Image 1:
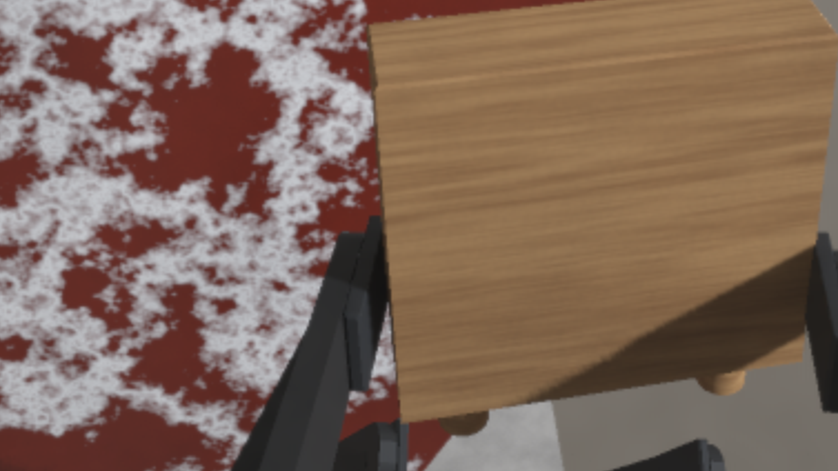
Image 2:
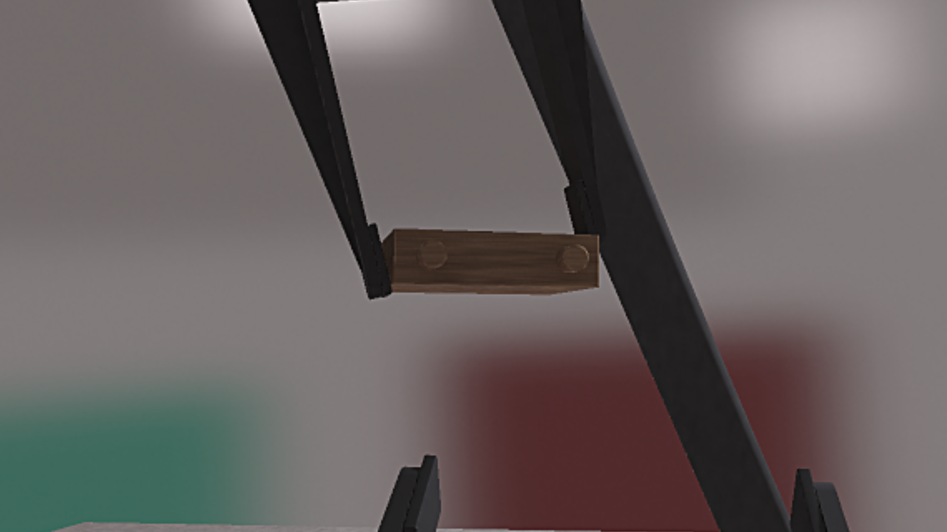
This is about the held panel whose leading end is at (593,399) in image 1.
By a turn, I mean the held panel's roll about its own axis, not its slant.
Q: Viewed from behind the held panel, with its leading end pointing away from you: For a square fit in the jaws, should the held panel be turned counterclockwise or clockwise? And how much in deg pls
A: Clockwise, 14 degrees
